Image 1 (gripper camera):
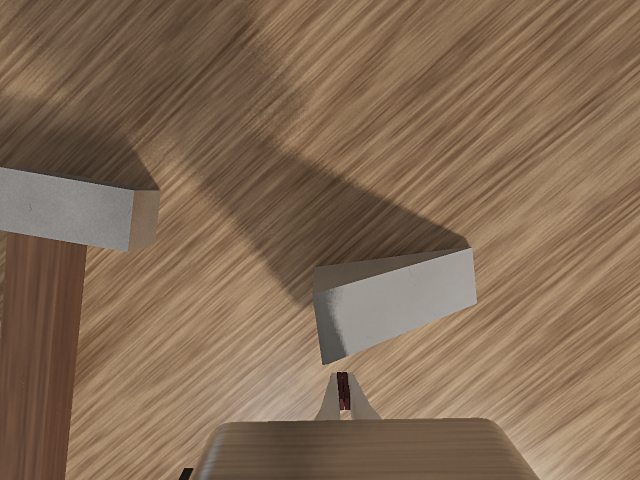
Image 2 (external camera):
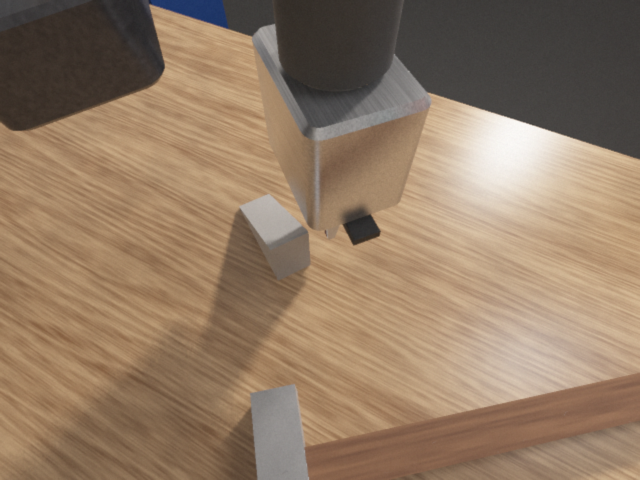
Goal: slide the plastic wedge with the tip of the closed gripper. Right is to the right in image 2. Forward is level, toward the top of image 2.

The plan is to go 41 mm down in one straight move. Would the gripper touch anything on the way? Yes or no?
Yes
